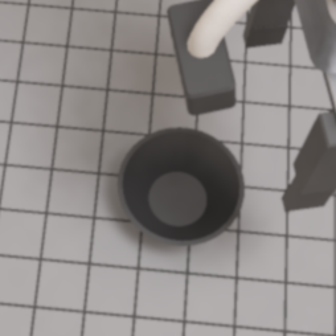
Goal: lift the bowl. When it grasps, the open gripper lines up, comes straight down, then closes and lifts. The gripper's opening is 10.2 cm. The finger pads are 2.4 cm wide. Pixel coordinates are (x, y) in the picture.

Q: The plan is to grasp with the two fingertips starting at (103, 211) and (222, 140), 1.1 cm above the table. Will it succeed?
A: Yes
